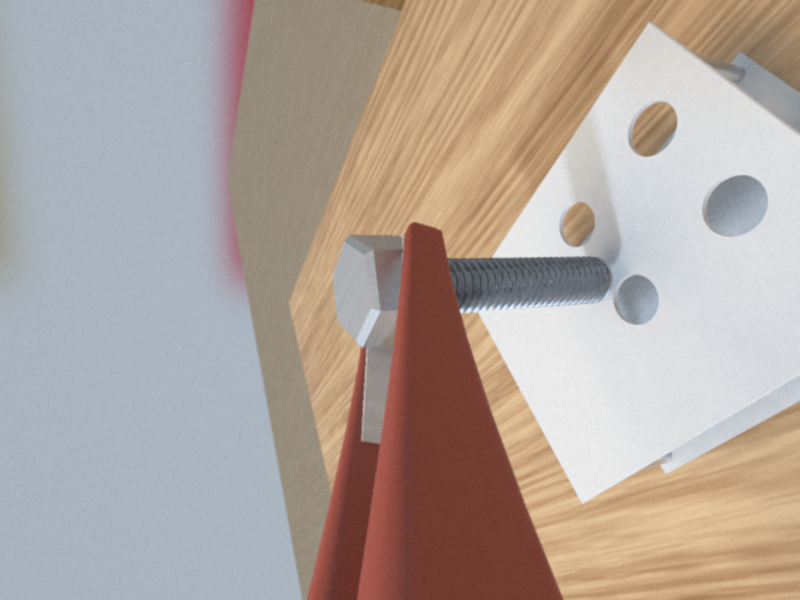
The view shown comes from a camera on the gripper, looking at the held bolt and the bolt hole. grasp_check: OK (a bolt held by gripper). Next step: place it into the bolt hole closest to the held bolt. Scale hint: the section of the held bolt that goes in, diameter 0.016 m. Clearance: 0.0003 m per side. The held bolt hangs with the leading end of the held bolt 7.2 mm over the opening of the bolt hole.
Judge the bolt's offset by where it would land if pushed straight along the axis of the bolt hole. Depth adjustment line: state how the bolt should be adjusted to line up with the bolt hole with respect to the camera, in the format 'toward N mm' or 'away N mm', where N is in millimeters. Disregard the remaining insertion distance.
toward 9.4 mm
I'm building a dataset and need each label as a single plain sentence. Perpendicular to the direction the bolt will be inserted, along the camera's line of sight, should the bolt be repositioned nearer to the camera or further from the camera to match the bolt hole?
It should be repositioned nearer to the camera.
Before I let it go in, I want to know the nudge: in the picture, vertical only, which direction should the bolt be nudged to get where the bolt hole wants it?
Down
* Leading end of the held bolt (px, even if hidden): (594, 279)
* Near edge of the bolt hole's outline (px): (658, 298)
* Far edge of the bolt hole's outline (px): (613, 300)
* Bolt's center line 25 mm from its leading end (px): (538, 282)
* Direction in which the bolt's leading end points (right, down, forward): [0.88, -0.05, 0.48]
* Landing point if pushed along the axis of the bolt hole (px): (609, 279)
